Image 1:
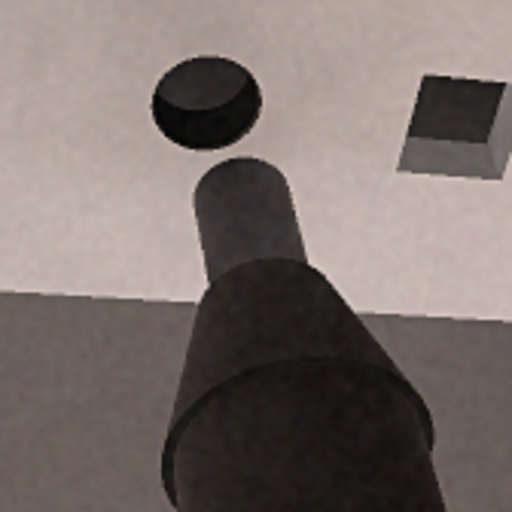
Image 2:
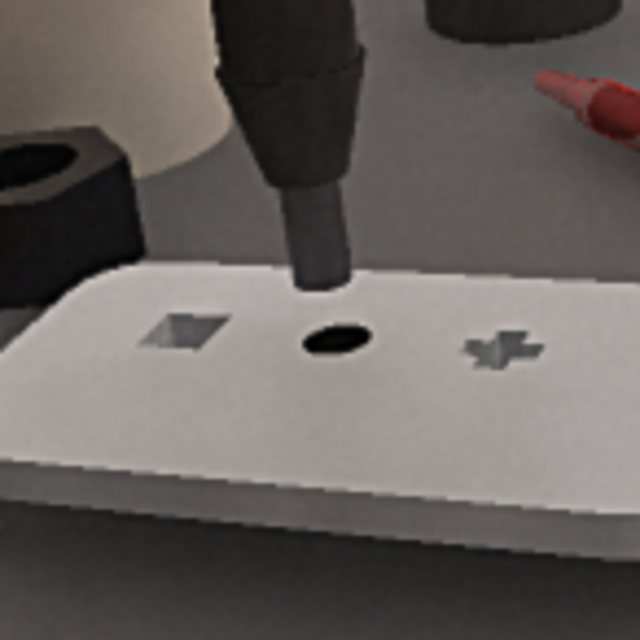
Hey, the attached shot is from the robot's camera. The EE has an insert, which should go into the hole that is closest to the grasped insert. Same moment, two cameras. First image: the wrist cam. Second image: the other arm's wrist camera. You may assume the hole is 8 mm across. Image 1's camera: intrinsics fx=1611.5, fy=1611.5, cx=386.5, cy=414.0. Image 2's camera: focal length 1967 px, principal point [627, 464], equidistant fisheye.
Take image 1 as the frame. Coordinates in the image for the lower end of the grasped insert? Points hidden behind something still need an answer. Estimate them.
[240, 194]
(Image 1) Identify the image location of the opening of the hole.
[206, 104]
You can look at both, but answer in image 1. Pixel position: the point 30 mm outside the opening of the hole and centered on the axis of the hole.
[258, 363]
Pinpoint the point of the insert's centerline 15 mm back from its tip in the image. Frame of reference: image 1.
[269, 324]
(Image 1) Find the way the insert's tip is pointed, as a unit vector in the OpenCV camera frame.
[-0.20, -0.70, 0.69]
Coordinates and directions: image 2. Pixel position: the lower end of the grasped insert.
[323, 280]
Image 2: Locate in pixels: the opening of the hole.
[336, 339]
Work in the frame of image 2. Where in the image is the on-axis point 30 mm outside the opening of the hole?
[301, 104]
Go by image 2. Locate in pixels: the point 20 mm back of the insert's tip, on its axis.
[299, 125]
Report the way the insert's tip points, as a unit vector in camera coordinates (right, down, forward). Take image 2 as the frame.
[0.08, 0.88, 0.48]
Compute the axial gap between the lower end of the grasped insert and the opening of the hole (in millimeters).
5.8 mm
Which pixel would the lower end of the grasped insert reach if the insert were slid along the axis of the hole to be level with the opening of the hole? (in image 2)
[330, 323]
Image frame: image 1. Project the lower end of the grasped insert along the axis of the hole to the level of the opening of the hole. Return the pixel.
[231, 151]
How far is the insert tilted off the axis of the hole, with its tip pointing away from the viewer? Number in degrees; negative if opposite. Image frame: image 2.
-1
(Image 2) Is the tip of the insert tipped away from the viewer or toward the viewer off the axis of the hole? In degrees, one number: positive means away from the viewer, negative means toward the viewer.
-1
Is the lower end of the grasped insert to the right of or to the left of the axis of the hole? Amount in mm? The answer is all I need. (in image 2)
left, 0.5 mm
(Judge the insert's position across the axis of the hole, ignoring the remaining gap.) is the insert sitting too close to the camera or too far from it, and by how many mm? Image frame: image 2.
too far from the camera, 4.8 mm
